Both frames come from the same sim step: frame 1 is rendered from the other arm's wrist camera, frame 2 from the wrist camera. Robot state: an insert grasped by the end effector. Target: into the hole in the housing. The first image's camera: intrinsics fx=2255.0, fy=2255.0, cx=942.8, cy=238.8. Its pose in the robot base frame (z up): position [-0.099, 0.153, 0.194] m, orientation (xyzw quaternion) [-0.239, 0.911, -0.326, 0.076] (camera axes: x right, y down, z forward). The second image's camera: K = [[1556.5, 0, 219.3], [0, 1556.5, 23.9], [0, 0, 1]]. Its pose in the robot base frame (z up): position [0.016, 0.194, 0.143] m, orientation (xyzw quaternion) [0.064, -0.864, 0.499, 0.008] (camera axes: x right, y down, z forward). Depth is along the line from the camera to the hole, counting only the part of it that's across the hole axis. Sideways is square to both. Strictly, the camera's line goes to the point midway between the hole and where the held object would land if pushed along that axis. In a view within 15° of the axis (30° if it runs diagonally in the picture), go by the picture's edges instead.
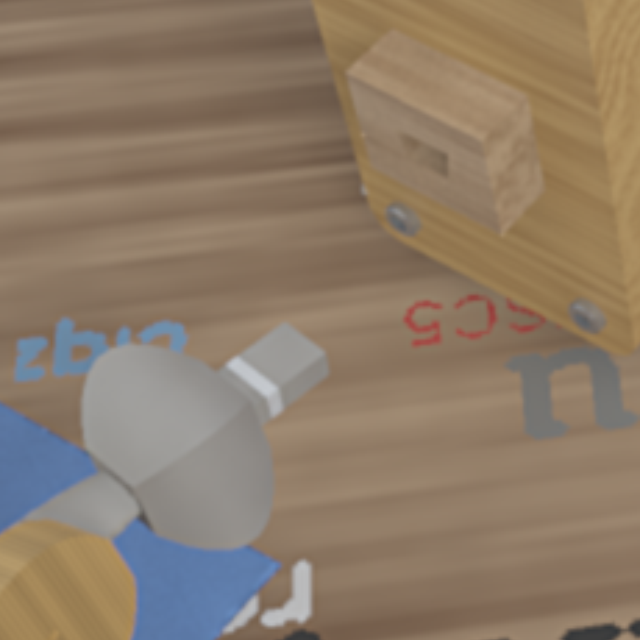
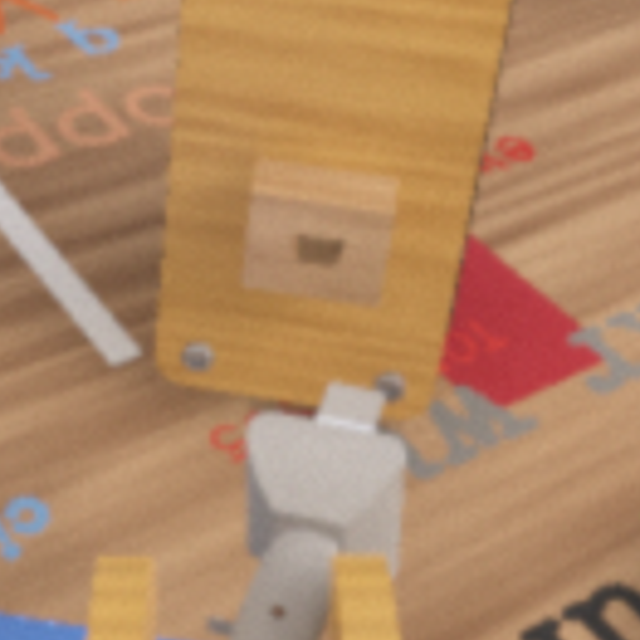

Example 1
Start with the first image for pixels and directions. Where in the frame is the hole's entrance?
[424, 154]
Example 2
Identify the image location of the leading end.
[310, 349]
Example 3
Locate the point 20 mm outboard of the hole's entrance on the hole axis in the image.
[281, 295]
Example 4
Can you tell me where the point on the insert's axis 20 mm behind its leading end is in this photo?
[121, 490]
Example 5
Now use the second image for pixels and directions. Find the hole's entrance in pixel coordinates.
[316, 250]
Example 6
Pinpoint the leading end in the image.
[357, 400]
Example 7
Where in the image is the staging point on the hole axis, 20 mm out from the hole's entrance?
[299, 369]
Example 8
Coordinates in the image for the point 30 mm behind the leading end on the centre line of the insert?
[278, 629]
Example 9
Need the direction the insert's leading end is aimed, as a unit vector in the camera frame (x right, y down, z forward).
[0.30, -0.44, 0.85]
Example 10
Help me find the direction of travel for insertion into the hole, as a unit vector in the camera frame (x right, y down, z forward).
[0.14, -0.49, 0.86]
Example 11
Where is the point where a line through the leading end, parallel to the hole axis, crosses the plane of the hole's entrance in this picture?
[370, 258]
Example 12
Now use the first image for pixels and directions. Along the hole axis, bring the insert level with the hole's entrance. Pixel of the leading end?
[476, 180]
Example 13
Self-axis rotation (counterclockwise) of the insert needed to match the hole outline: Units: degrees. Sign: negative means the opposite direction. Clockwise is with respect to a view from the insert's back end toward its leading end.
-5
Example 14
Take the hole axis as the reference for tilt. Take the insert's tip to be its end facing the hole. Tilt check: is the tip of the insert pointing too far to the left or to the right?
right
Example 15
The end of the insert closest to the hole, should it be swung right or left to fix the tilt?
It should be swung left.
